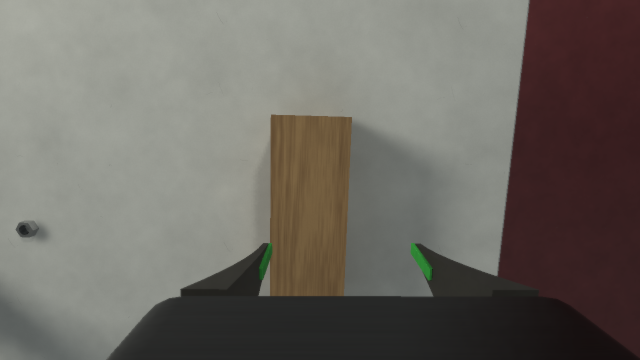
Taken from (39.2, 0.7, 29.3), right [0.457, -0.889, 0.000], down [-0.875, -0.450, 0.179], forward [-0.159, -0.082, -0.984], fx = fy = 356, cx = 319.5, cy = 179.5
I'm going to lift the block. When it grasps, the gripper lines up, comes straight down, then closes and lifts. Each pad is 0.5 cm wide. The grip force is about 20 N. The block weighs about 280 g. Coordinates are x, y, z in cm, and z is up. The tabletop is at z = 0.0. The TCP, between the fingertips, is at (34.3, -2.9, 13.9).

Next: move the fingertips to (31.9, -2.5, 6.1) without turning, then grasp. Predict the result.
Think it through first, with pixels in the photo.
Open fingertips: (265, 233) and (357, 233)
Their height above the table: 6.1 cm
Way in: clear.
Between the pads: nothing. They close 0.7 cm short of it.
Answer: The fingers miss it, and close on air.
